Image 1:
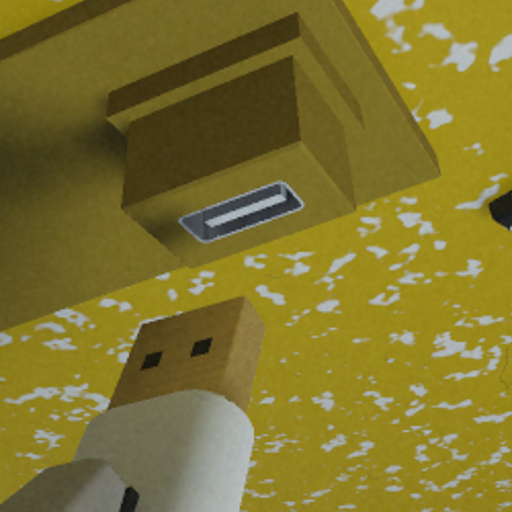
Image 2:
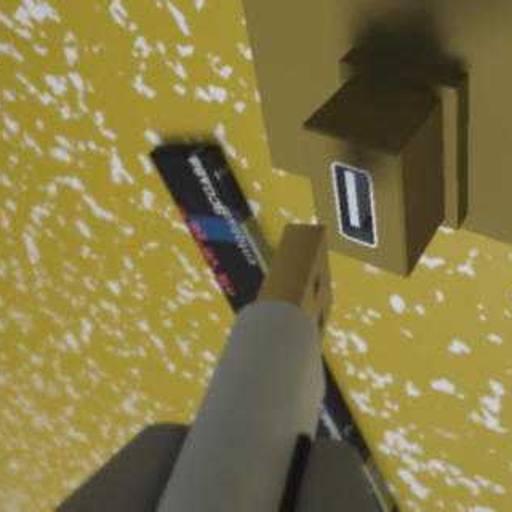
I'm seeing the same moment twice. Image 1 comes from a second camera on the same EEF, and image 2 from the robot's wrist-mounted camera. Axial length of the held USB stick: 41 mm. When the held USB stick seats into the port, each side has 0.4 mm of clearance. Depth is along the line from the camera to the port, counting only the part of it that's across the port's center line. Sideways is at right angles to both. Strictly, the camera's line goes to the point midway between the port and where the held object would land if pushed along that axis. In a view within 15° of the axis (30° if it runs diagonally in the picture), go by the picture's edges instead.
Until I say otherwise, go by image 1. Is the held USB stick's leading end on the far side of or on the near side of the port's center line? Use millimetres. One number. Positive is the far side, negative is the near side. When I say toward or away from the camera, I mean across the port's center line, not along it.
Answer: -0.1

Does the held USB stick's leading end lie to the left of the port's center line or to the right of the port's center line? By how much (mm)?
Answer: 4.0 mm left

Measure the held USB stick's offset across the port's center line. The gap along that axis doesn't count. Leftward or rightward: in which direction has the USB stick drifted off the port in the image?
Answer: Leftward

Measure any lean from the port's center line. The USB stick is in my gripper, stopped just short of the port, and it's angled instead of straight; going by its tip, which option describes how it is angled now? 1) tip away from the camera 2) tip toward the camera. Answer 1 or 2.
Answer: 1

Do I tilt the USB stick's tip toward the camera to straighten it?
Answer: Yes.

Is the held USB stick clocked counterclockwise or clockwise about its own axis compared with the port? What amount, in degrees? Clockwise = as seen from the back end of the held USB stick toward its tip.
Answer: 0 degrees

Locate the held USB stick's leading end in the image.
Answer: (203, 324)

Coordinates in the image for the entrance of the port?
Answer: (241, 212)

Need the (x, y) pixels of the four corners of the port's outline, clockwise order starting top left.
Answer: (179, 219), (281, 181), (303, 206), (203, 241)

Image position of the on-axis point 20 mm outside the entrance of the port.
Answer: (246, 392)

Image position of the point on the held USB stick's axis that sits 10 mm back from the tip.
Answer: (176, 410)

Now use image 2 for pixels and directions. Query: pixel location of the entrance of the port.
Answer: (355, 205)

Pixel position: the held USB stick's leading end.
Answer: (310, 262)

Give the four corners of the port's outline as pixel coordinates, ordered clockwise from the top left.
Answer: (333, 163), (368, 173), (375, 246), (342, 234)

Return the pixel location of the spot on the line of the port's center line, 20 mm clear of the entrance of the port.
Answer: (263, 322)

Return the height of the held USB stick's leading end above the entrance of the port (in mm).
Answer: 13.1

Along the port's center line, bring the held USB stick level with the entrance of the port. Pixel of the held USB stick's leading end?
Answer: (367, 190)

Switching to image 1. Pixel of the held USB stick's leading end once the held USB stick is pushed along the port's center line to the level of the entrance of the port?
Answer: (204, 213)
